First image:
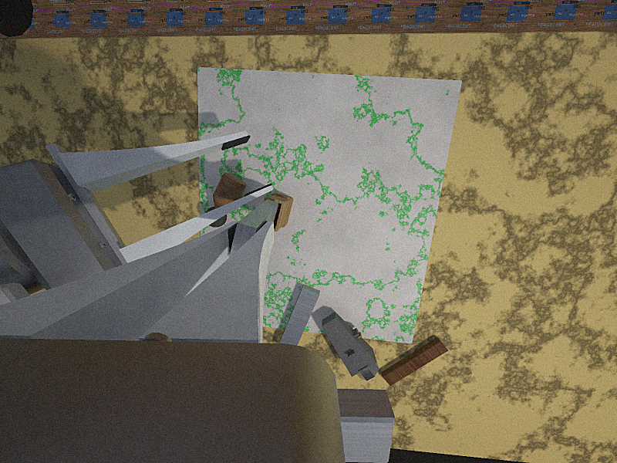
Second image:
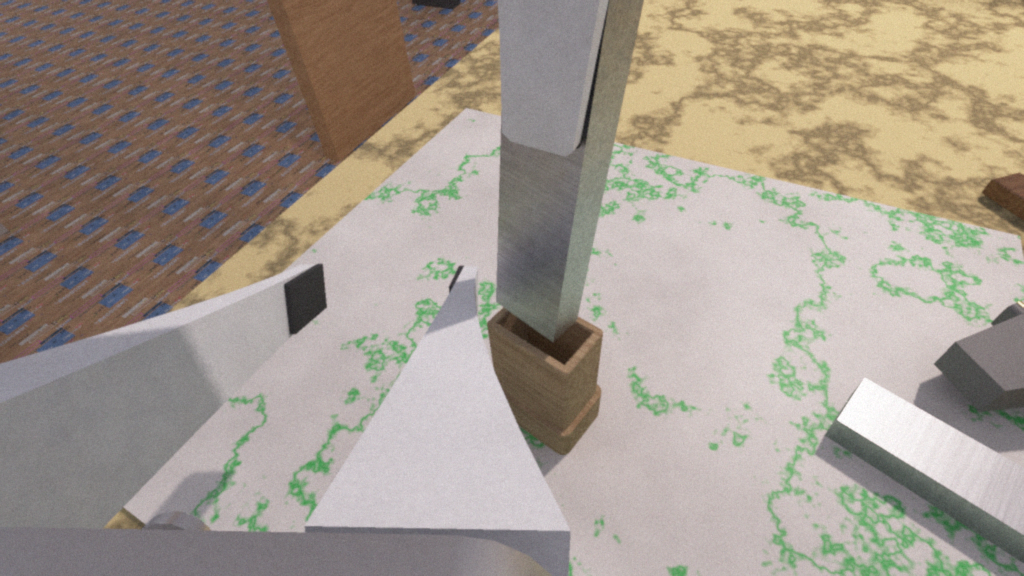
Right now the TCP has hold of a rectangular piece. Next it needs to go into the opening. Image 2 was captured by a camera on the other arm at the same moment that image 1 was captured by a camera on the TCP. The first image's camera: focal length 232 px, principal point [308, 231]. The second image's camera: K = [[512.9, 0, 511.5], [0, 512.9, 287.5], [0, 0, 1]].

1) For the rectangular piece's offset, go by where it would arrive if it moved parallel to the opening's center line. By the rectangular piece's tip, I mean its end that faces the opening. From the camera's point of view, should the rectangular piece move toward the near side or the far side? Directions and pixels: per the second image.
Toward the near side.

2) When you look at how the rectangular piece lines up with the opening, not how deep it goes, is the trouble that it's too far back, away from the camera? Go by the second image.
Yes

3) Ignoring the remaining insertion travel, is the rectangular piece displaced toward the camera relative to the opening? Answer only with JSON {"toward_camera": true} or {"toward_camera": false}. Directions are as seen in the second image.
{"toward_camera": false}

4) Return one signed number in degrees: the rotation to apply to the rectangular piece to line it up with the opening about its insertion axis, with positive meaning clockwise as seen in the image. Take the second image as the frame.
-2.3

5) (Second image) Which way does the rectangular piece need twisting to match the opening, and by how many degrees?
Counterclockwise, 2.3°

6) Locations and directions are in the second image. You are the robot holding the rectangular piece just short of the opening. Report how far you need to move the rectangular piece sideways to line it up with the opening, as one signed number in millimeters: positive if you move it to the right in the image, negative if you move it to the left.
+2.4 mm

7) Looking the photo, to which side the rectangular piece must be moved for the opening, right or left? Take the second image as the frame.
Right

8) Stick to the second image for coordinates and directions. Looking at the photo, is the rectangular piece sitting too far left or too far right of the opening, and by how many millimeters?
Too far left, 2.4 mm

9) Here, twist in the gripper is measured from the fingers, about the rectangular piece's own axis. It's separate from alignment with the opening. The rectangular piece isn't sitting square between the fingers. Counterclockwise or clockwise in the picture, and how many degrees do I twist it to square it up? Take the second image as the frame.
Counterclockwise, 17.1°

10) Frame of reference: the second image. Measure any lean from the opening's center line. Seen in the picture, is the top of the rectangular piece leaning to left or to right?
right

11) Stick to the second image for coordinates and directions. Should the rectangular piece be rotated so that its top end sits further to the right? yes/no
no
